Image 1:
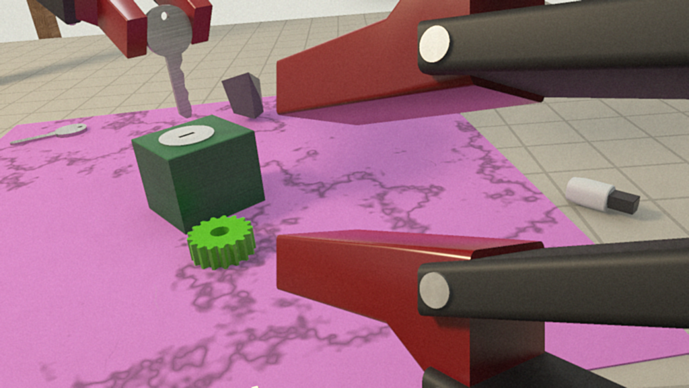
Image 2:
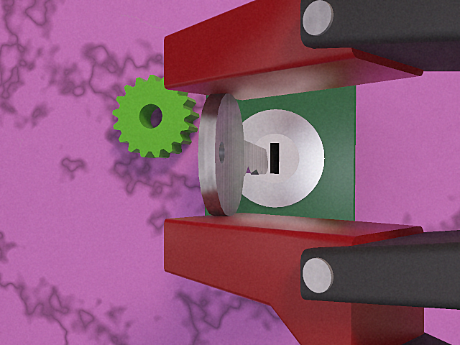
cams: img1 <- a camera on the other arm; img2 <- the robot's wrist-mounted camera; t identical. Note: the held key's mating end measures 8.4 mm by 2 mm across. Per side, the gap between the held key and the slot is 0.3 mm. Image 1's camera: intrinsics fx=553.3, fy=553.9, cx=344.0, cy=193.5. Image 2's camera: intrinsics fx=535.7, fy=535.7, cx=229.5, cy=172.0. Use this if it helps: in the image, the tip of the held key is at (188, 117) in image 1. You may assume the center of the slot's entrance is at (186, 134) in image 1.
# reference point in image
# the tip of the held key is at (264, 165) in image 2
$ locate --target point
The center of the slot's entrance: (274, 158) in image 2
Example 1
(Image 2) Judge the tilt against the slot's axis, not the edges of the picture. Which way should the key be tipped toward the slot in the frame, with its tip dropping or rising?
rising
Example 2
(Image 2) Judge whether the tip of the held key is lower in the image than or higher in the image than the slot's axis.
Lower
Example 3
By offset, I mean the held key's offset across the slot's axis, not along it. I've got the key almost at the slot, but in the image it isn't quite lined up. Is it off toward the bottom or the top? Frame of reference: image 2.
bottom
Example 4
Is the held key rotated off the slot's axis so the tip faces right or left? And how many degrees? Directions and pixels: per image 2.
1 deg right
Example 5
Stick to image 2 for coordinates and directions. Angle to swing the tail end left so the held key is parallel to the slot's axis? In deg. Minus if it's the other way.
-1
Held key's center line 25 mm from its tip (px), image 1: (176, 70)
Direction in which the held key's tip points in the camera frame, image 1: [0.09, 0.87, 0.48]
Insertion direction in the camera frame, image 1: [0.08, 0.89, 0.45]
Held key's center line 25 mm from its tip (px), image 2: (244, 160)
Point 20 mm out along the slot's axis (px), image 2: (263, 156)
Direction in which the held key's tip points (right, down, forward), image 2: [0.24, 0.03, 0.97]
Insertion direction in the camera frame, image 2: [0.23, 0.00, 0.97]
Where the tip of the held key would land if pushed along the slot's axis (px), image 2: (269, 165)
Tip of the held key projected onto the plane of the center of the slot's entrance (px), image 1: (191, 134)
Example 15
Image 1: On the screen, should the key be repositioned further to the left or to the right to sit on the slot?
It should be repositioned further to the left.
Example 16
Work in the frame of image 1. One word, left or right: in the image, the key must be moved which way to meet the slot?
left
